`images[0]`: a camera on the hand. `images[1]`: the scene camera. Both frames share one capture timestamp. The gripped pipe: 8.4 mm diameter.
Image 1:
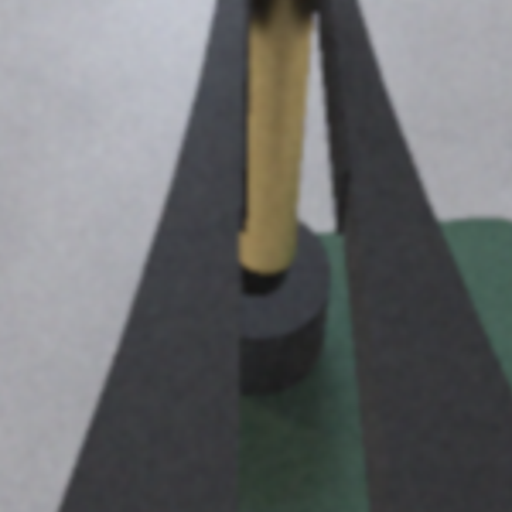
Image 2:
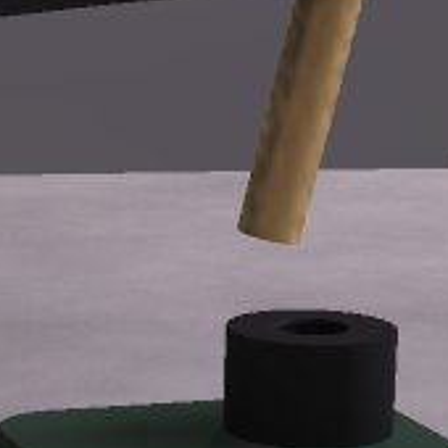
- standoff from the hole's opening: 1.25 cm
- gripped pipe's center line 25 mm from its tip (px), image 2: (315, 49)
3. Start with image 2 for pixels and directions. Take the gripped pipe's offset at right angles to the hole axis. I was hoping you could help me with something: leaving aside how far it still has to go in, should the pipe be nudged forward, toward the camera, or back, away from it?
back
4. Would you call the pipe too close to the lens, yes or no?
Yes
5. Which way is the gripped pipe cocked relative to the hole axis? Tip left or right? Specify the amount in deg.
left, 12 deg
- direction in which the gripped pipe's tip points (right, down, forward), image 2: [-0.22, 0.95, 0.24]
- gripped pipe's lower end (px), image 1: (265, 249)
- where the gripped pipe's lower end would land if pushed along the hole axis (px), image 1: (262, 307)
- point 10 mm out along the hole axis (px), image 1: (257, 221)
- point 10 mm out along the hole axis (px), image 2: (314, 252)
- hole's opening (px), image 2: (311, 326)
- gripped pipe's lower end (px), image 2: (267, 236)
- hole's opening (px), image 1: (256, 266)
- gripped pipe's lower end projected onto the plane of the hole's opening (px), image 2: (264, 329)
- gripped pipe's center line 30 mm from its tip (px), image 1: (278, 53)
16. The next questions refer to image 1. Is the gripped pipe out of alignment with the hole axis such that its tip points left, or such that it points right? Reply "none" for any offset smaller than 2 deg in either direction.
none
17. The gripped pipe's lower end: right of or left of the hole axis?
right
